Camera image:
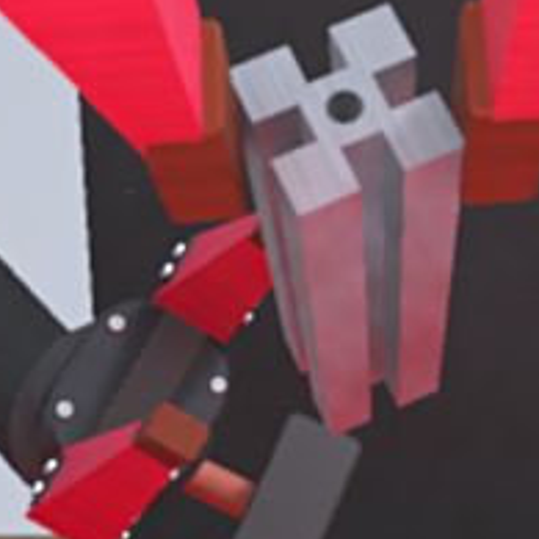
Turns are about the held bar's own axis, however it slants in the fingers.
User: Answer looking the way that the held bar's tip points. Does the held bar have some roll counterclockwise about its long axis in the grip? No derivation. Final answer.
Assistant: yes
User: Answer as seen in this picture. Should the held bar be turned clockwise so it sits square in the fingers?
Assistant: yes
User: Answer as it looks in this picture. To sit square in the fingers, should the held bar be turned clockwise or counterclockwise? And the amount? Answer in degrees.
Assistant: clockwise, 21 deg
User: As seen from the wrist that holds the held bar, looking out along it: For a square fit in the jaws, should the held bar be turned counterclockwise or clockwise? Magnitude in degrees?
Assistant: clockwise, 21 deg
